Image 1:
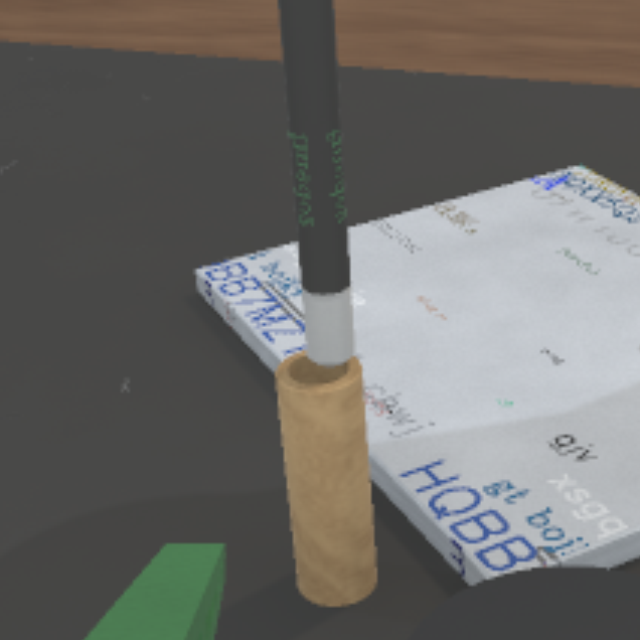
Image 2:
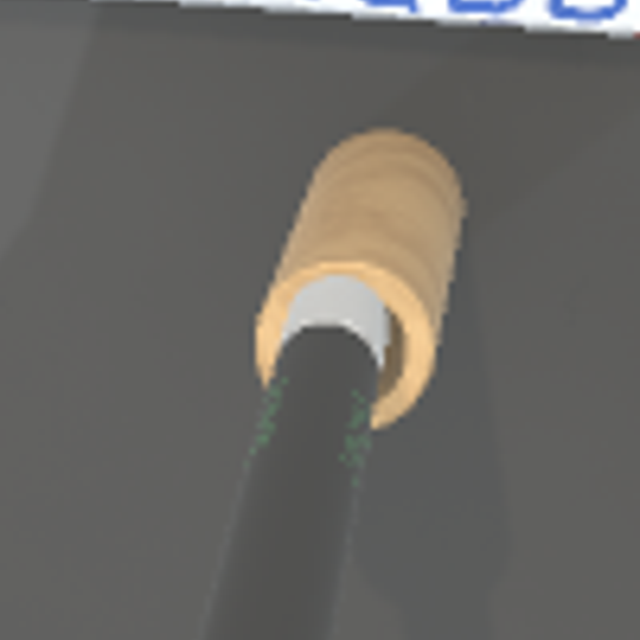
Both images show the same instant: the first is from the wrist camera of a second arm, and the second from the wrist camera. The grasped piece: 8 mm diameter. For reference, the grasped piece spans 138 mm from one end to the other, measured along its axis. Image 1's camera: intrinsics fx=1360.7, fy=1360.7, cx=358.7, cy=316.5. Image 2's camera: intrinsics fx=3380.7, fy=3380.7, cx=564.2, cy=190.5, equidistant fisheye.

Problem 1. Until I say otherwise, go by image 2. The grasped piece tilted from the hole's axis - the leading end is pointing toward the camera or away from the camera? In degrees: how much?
Away, 0.4 degrees
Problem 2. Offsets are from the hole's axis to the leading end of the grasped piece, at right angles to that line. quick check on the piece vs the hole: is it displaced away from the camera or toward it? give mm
toward the camera, 3 mm
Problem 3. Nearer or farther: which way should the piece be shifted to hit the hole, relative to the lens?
Farther
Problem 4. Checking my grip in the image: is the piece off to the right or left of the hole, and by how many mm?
Left, 1 mm
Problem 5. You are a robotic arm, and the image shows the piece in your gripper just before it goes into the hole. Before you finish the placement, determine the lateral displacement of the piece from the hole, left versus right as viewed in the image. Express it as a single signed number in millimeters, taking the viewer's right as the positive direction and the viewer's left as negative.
-1 mm
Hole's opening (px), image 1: (318, 368)
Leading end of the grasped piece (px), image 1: (331, 356)
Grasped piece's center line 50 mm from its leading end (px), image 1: (310, 64)
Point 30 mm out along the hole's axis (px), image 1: (303, 200)
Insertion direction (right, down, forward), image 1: [0.06, 0.88, 0.48]
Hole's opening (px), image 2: (343, 349)
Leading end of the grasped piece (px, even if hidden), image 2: (338, 320)
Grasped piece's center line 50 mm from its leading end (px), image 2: (287, 542)
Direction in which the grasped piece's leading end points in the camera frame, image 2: [0.00, -0.25, 0.97]
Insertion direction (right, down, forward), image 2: [0.02, -0.25, 0.97]
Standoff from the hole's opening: 1 mm
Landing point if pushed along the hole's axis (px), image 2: (339, 316)
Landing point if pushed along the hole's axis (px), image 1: (331, 362)
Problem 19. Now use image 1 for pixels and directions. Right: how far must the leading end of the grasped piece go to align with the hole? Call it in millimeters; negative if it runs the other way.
-2
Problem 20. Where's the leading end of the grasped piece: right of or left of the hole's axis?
Right
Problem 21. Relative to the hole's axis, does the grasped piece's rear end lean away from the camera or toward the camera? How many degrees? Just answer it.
Toward, 1.1 degrees
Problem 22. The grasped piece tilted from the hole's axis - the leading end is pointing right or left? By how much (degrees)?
Left, 0.6 degrees
